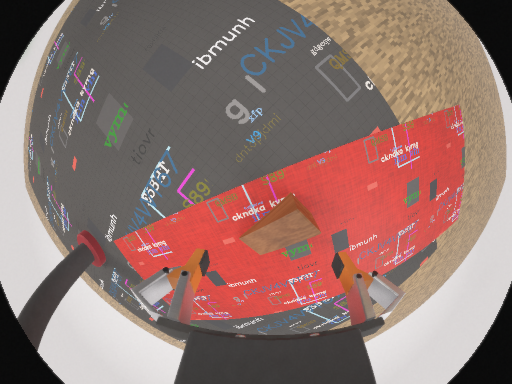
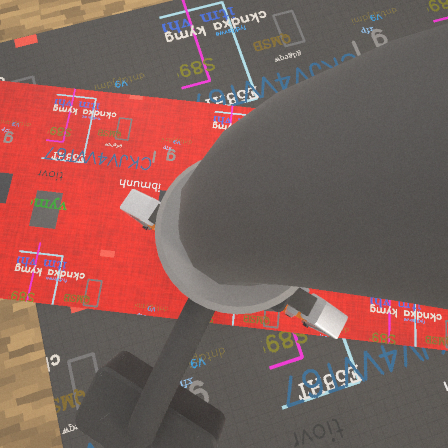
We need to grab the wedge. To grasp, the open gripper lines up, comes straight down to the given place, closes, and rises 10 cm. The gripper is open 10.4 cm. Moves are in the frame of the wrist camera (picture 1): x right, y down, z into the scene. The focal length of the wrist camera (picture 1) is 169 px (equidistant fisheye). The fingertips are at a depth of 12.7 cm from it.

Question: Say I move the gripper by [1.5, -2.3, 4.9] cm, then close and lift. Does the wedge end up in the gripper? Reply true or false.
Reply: true
